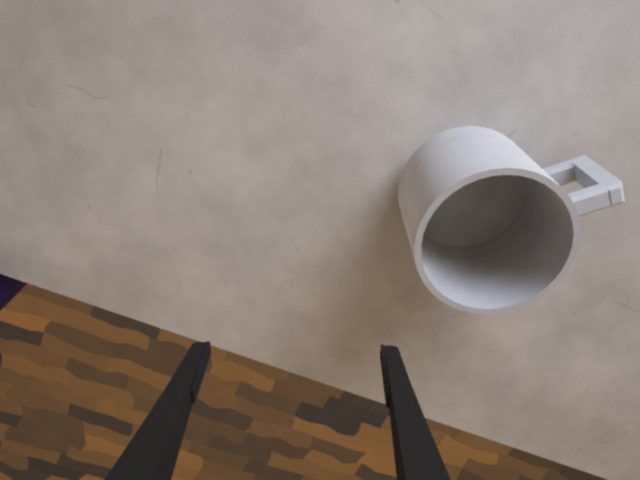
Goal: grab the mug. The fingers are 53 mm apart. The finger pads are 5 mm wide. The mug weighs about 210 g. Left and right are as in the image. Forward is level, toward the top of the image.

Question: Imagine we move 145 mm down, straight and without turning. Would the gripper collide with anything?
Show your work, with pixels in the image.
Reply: Path of the gripper's tip: (295, 348) to (311, 185)
Height above the table: 190 mm to 45 mm
Nothing is in the way.
Answer: No

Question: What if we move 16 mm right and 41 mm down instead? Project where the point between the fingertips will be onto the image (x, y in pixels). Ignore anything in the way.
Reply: (344, 282)

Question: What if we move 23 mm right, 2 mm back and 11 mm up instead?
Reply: (370, 378)
